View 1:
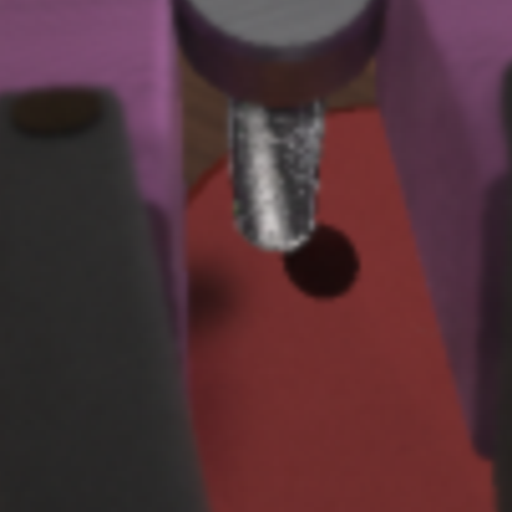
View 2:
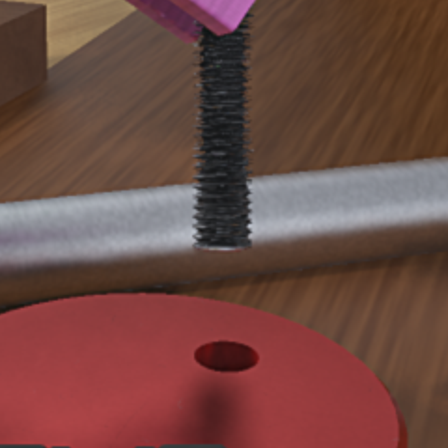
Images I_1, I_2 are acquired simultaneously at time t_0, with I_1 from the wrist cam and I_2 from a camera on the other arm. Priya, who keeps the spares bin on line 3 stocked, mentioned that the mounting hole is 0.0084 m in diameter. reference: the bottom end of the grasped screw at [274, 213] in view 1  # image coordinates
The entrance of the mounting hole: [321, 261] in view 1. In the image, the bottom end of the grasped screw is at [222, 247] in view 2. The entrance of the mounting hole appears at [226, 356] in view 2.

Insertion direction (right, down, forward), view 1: [-0.28, 0.50, 0.82]
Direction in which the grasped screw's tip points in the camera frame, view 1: [0.00, 0.51, 0.86]
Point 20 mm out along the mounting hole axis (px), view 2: [234, 210]
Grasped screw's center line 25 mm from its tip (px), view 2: [223, 49]
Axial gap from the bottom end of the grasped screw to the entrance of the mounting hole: 11.4 mm
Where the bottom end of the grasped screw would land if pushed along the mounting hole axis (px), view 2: [218, 325]
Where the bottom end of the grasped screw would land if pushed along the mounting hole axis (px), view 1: [242, 255]
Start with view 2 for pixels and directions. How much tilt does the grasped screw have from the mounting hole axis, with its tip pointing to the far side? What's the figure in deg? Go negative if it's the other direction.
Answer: -16
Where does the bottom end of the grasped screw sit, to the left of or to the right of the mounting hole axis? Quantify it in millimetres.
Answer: Left, 1.3 mm
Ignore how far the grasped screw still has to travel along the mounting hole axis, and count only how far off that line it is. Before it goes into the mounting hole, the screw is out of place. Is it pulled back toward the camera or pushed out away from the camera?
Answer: Pushed out
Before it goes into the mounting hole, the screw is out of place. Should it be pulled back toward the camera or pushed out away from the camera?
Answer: Pulled back
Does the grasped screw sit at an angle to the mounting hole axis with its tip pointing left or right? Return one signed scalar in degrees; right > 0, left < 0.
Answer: 3
